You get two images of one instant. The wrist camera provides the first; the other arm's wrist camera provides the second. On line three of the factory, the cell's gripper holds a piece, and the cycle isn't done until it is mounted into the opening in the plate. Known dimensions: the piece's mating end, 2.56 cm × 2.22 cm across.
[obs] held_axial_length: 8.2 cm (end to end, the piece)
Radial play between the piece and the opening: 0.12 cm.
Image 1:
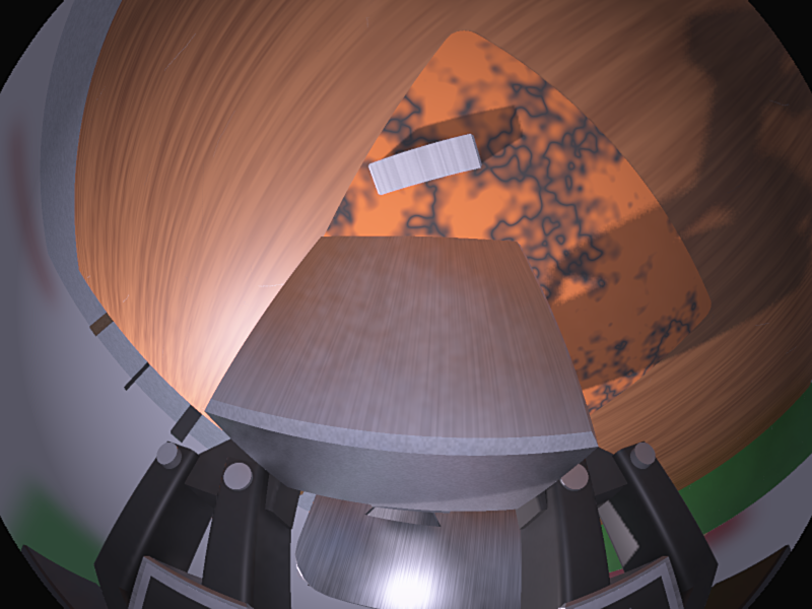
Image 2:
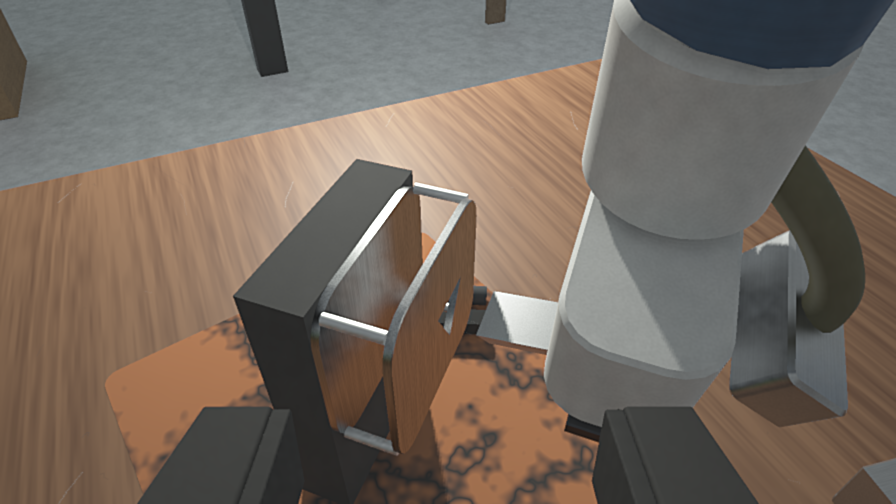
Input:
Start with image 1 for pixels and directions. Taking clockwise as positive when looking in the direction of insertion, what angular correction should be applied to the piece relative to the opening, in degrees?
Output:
4°
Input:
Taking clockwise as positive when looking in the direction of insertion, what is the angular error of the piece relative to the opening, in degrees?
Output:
-4°
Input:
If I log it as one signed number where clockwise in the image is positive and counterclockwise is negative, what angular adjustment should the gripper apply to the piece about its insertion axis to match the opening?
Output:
4°
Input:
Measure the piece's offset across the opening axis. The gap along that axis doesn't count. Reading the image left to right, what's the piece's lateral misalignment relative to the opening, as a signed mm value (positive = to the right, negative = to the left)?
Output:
+2 mm
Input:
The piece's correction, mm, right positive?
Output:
-2 mm
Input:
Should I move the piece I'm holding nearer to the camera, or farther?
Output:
I should move it farther.
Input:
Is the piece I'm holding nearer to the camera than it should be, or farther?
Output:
It's nearer than it should be.
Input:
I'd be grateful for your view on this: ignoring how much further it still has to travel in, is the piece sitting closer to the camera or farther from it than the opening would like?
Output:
closer
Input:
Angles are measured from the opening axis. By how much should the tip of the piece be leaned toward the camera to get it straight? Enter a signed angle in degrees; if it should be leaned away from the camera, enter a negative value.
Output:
7°
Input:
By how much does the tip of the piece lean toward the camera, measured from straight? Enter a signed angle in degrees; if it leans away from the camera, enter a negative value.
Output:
-7°
